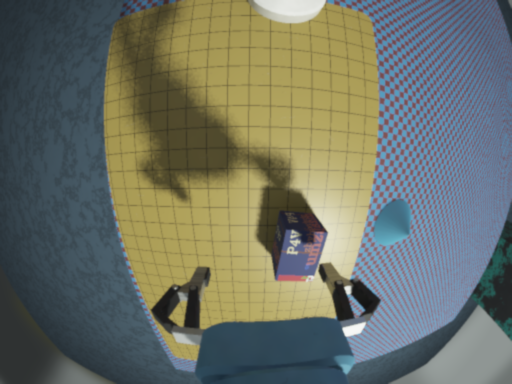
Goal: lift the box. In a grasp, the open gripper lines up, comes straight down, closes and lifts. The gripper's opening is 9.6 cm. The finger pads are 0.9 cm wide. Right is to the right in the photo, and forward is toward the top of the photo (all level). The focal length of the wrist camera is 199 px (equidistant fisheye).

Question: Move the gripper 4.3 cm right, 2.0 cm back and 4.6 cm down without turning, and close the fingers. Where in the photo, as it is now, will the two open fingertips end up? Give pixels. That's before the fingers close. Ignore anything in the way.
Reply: (257, 258) and (338, 253)

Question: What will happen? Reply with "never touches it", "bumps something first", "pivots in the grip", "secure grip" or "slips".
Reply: secure grip

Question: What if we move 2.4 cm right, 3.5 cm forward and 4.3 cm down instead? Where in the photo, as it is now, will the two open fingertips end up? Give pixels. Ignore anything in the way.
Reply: (238, 215) and (332, 213)

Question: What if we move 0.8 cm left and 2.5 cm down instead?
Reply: (207, 254) and (304, 252)

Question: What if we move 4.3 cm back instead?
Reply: (215, 303) and (311, 299)

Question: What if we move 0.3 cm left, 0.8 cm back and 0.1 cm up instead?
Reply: (207, 277) and (313, 275)

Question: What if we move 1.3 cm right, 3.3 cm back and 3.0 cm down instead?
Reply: (230, 277) and (317, 273)

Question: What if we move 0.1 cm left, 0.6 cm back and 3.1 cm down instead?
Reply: (214, 256) and (308, 254)

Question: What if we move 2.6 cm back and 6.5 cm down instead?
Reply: (222, 254) and (300, 252)
